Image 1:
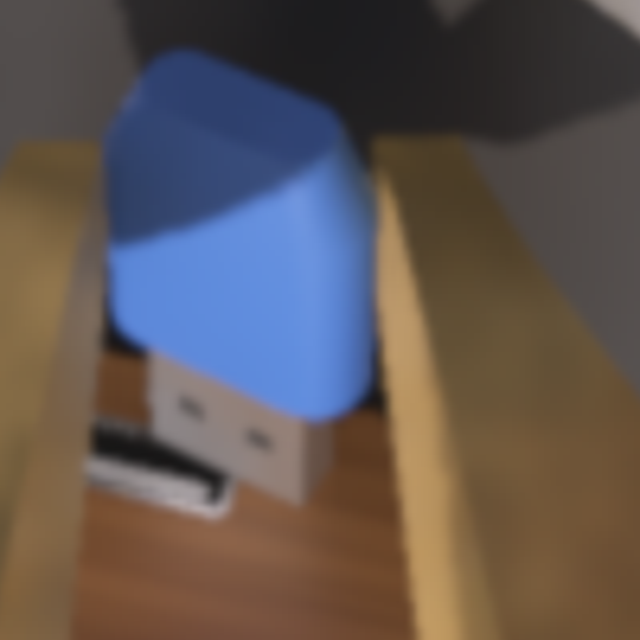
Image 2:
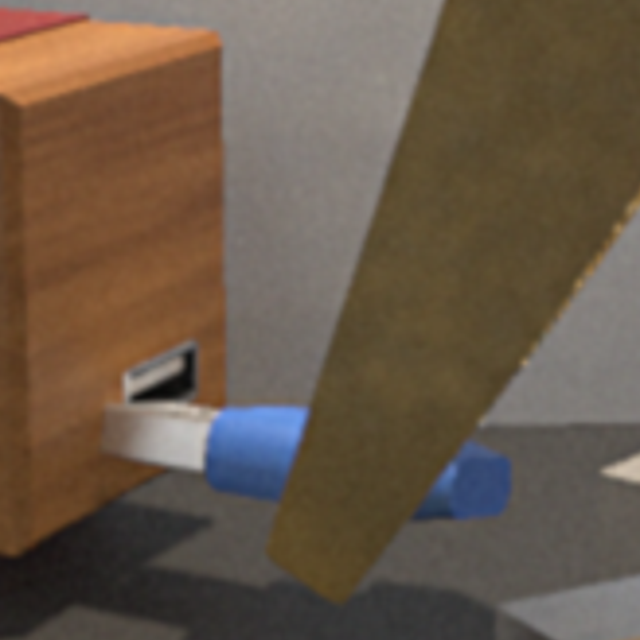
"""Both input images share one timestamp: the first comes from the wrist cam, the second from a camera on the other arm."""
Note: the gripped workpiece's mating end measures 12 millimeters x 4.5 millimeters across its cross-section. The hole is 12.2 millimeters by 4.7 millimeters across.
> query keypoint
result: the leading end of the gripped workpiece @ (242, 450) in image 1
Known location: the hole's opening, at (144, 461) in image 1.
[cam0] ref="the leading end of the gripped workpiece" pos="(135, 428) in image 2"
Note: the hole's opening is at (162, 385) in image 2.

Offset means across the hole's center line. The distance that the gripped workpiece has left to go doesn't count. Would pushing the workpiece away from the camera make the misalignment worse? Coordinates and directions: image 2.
No
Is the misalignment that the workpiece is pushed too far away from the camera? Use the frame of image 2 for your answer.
No
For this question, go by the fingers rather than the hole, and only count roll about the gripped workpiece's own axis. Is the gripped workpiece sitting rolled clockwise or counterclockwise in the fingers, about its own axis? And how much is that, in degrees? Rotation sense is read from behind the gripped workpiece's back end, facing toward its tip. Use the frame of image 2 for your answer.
Clockwise, 31.7 degrees
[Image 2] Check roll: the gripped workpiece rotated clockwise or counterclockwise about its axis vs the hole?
Clockwise
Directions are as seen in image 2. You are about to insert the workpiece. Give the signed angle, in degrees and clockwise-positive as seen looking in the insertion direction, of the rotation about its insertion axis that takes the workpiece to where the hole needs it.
-14.7°
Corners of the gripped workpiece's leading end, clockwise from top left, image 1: (186, 392), (334, 463), (300, 509), (151, 436)
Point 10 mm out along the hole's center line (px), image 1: (138, 374)
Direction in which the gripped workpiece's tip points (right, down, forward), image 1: [0.00, 0.66, 0.75]
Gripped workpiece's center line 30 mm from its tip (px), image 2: (435, 479)
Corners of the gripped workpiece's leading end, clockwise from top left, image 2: (103, 404), (170, 403), (165, 451), (98, 454)
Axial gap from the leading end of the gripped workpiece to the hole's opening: 1 mm
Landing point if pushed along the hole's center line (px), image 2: (126, 426)
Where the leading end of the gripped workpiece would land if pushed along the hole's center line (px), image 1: (242, 458)
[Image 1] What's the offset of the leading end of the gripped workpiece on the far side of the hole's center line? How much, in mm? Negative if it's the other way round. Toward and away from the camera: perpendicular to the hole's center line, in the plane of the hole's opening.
0
